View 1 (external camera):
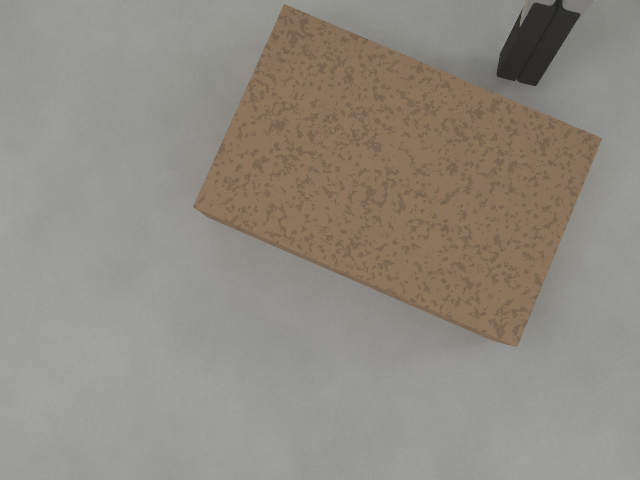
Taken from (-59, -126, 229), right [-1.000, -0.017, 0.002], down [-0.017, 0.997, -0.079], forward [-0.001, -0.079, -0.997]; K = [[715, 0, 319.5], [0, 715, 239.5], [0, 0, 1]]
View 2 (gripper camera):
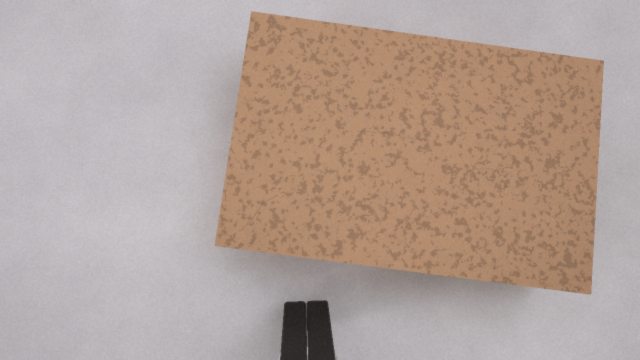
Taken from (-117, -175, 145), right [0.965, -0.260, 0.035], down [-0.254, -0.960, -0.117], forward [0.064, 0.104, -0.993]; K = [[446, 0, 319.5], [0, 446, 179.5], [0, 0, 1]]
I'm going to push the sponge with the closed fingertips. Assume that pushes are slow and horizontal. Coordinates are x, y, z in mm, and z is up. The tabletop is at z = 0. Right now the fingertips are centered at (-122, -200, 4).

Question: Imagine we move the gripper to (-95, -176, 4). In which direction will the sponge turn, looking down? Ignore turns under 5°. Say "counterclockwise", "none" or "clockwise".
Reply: none

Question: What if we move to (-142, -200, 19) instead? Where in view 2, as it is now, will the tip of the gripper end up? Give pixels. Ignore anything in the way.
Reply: (235, 346)

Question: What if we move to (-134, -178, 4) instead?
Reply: (252, 256)

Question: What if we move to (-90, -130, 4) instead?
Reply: (347, 75)
